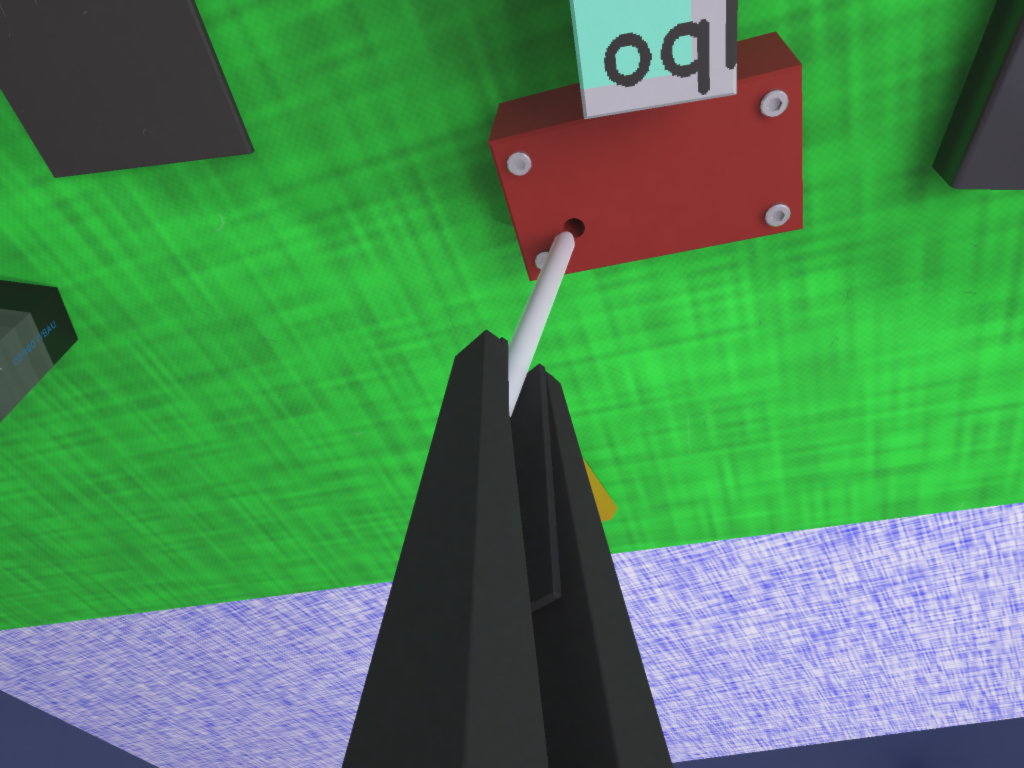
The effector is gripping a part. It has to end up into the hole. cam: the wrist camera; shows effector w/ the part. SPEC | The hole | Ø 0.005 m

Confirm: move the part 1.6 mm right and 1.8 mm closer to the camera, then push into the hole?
No. Swing the part's back end 8 degrees right and 4 degrees farther from the camera, pivoting on its tip. Then make that move, and guide it straight in.

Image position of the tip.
(566,238)

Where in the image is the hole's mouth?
(573,228)

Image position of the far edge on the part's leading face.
(565,244)

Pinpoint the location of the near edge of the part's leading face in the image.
(566,231)

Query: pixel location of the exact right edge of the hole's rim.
(584,228)

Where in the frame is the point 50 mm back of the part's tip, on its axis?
(516,360)

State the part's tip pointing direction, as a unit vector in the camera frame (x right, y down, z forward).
[0.23, -0.59, 0.78]

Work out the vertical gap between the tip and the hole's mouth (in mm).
1.3 mm

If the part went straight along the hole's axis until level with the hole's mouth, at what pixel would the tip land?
(566,235)

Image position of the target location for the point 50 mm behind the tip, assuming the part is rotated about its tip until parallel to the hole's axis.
(558,380)
